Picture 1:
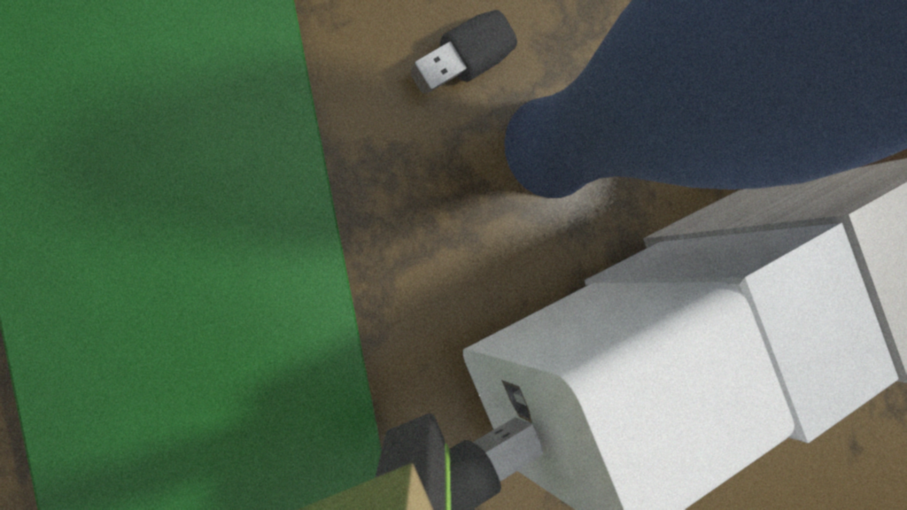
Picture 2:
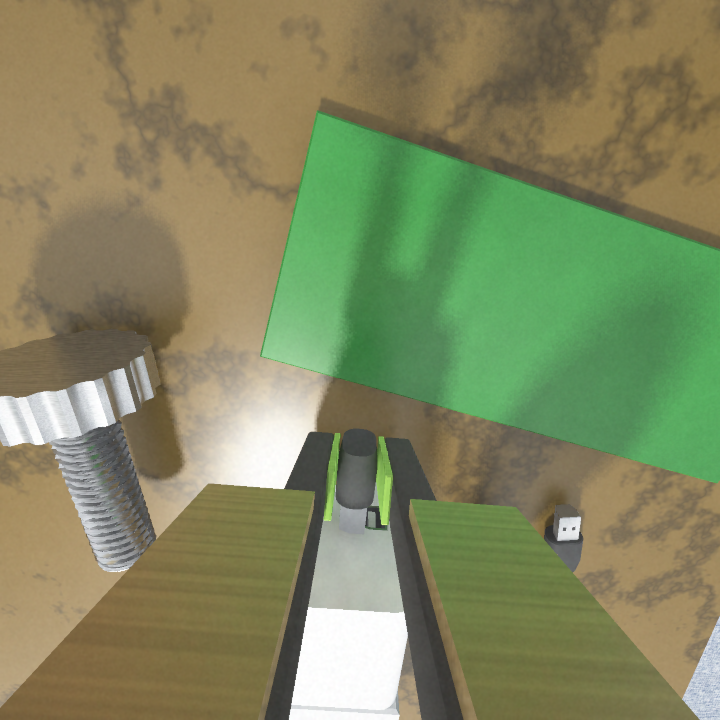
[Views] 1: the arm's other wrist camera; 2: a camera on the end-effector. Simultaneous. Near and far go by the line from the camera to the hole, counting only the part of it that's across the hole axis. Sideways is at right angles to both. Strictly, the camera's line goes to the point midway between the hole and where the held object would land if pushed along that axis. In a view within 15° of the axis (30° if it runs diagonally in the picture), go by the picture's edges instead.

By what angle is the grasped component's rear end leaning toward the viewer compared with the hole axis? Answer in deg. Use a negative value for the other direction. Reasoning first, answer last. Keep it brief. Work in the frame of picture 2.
Tip at (351, 523)
20 mm back along its center line: (356, 469)
If it were straight, that would be at (356, 467)
The difference has a component of 1.7 px toward the viewer
At about 2.34 px/mm, that's 1.7 / 2.34 = 0.7 mm
Its rear end leans asin(0.7 / 20) = 2° that way, so its tip points away from the viewer
Final answer: 2
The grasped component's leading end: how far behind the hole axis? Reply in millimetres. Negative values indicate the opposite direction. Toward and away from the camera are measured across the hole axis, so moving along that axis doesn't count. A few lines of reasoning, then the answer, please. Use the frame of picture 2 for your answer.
Picture 2: tip at (351, 523), hole at (372, 517)
Picture 1: tip at (531, 435), hole at (518, 401)
Let g be the gap along the axis, d the offset away from picture 2's camera, and s the offset to the right in picture 2
s ≈ -5.8 mm
In picture 2 it looks -2.4 mm out along the axis: 0.72 g + 0.69 d + 0.02 s = -2.4
In picture 1 it looks 1.1 mm out along the axis: 0.95 g + 0.27 d - 0.12 s = 1.1
Solving: g = 1.9 mm, d = -5.3 mm
Final answer: -5.3
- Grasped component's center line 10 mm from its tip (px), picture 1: (491, 459)
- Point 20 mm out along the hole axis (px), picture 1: (438, 446)
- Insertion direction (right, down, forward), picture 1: [0.86, -0.39, 0.31]
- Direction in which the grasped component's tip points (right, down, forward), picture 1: [0.85, -0.39, 0.35]
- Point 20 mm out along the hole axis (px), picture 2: (378, 464)
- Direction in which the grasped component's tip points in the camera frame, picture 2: [-0.07, 0.89, 0.45]
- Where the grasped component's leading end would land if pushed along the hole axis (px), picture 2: (351, 527)
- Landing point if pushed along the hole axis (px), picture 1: (538, 431)
